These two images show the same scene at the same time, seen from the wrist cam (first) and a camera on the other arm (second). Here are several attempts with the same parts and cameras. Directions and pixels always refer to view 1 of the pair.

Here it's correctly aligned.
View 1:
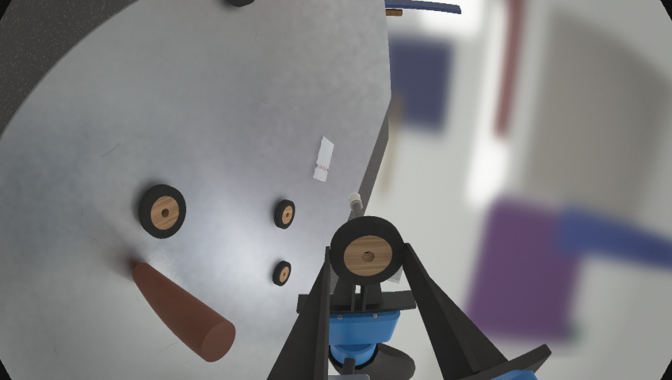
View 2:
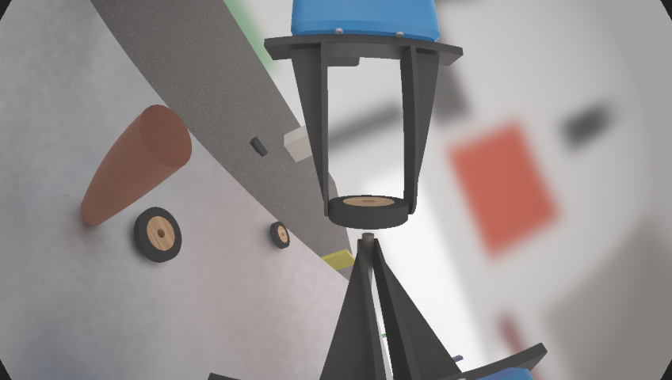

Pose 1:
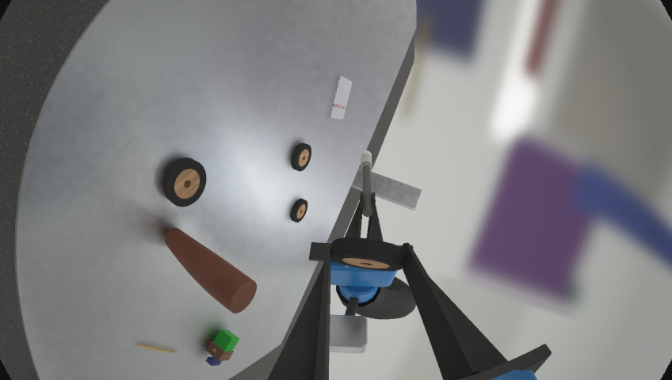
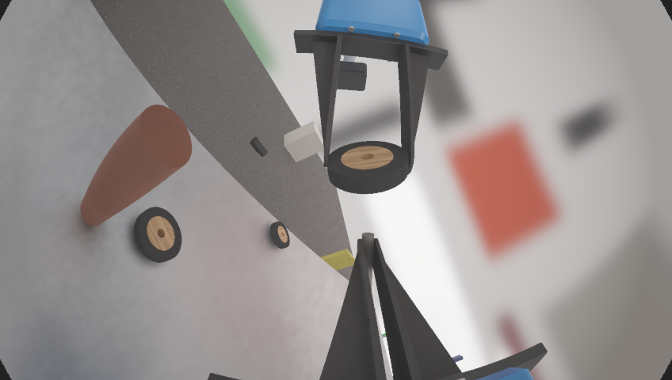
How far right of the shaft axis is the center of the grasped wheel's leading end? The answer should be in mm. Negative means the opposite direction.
+0.3
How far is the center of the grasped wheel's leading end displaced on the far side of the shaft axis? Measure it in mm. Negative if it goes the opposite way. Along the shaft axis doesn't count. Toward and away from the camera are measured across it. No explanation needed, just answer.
-3.7
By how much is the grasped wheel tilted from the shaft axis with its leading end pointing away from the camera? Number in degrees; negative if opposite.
-25.1
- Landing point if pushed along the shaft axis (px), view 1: [367, 209]

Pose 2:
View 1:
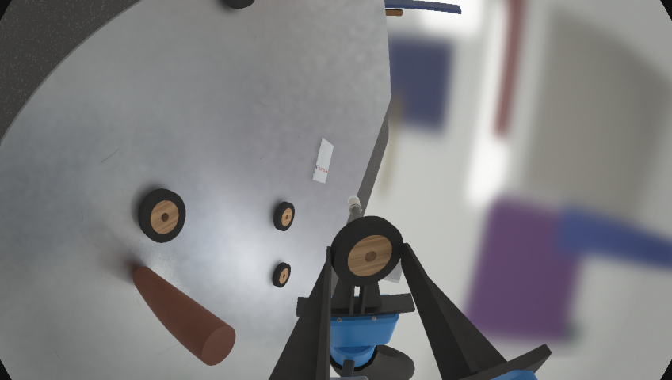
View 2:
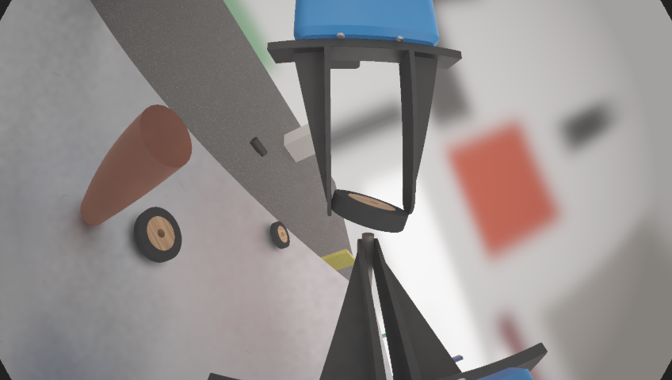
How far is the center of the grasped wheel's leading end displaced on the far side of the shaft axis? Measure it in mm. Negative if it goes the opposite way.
-3.8
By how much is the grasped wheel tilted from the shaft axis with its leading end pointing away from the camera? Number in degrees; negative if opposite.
-4.1
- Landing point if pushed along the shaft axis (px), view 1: [362, 241]

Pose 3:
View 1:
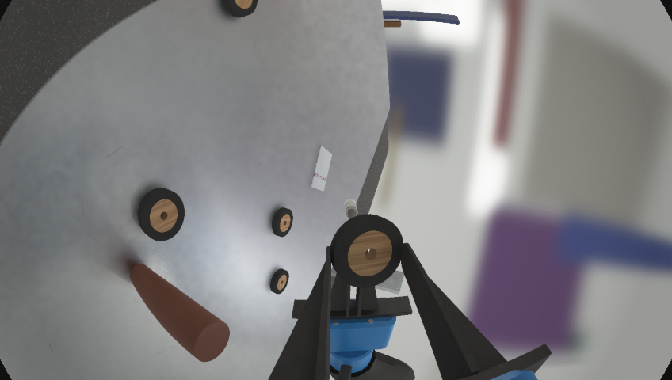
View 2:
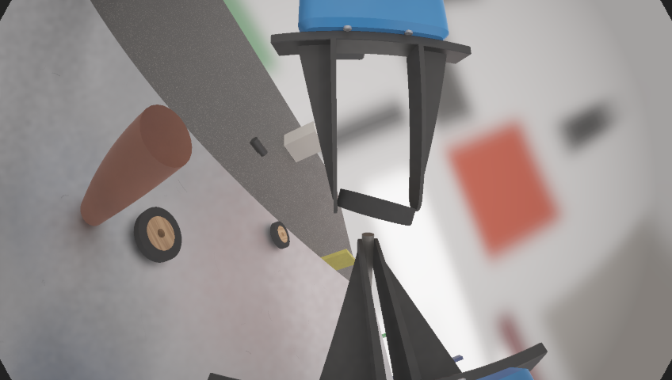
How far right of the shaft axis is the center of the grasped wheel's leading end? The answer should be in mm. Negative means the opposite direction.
+3.8
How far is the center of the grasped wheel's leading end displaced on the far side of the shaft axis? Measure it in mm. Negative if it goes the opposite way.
-1.3
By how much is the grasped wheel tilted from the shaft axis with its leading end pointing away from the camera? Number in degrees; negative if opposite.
+4.9
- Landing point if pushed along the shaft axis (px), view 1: [362, 241]
